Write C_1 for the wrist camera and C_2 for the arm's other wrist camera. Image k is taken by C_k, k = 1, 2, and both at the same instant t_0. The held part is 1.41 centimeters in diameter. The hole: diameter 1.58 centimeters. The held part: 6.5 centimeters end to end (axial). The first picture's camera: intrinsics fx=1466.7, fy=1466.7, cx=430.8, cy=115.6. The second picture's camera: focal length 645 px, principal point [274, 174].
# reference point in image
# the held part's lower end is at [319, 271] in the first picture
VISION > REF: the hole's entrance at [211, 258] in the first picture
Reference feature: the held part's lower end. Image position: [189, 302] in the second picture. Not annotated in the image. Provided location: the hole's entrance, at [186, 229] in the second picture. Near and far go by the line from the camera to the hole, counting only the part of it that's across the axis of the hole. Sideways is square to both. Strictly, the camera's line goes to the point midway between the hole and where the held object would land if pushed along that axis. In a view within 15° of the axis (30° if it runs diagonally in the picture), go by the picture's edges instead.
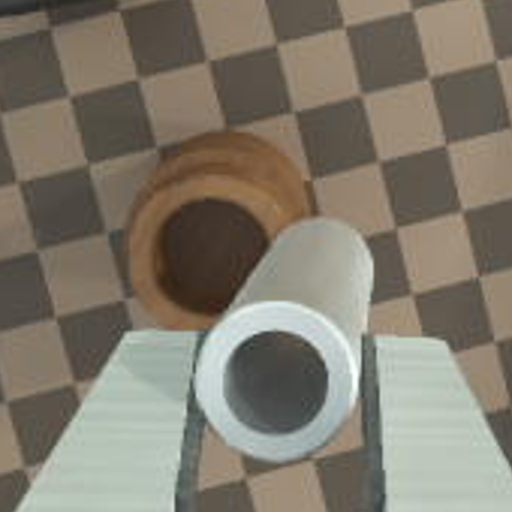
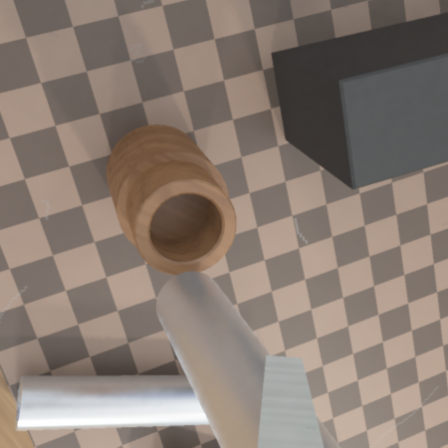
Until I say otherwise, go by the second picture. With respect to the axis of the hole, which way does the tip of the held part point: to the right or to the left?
left
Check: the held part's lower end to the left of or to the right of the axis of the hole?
left
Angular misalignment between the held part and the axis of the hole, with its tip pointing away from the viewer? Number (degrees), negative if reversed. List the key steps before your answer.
Tip at [189, 302]
30 mm back along its center line: [232, 374]
If it were straight, that would be at [225, 386]
The difference has a component of 6.8 px toward the viewer
At about 4.74 px/mm, that's 6.8 / 4.74 = 1.4 mm
Its tail end leans asin(1.4 / 30) = 3° that way, so its tip points away from the viewer
=> 3
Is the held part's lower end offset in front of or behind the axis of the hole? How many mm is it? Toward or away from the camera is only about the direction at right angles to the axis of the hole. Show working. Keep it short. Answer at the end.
Tip at [189, 302], hole at [186, 229]
Gap along the axis ≈ 6.0 mm
Pushed straight in, it lands at [183, 289]
Its miss has a component of 52.7 px away from the viewer
Scale that way ≈ 4.08 px/mm
Offset = 52.7 / 4.08 = 12.9 mm
=> 12.9 mm behind
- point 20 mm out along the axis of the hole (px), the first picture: [201, 288]
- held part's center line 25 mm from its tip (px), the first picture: [306, 303]
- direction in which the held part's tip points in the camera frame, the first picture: [-0.02, -0.04, 1.00]
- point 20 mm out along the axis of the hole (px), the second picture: [208, 269]
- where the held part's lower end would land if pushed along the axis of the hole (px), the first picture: [318, 262]
